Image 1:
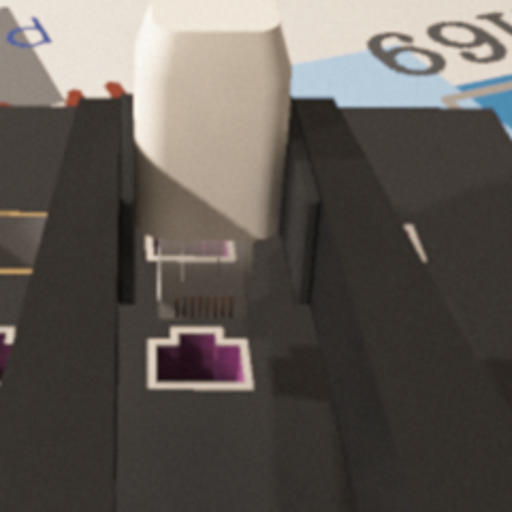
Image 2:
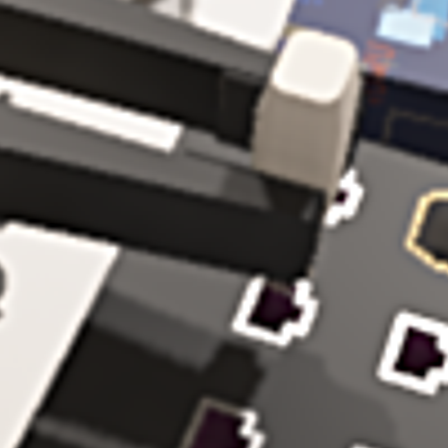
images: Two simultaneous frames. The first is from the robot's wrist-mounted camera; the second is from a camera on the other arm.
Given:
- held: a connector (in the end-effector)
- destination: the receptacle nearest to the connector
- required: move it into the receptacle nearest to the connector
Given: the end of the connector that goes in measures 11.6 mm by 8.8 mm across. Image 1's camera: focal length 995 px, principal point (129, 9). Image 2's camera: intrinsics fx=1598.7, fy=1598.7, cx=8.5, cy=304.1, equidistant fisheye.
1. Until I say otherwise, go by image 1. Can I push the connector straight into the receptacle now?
Yes. It's lined up and straight, so slide it straight in.
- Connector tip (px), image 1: (201, 302)
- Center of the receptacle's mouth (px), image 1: (199, 363)
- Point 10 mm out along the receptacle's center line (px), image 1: (201, 307)
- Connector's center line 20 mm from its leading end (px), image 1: (207, 178)
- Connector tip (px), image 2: (280, 264)
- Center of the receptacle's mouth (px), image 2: (272, 306)
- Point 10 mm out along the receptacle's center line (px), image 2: (279, 267)
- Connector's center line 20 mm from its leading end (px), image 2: (295, 178)
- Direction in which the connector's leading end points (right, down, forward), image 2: [0.01, 0.65, 0.76]
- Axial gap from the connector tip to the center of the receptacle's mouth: 10.9 mm
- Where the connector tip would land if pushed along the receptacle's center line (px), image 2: (272, 306)
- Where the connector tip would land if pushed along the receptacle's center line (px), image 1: (199, 363)

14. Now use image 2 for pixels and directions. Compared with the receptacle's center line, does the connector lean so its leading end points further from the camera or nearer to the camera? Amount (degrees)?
0.0°
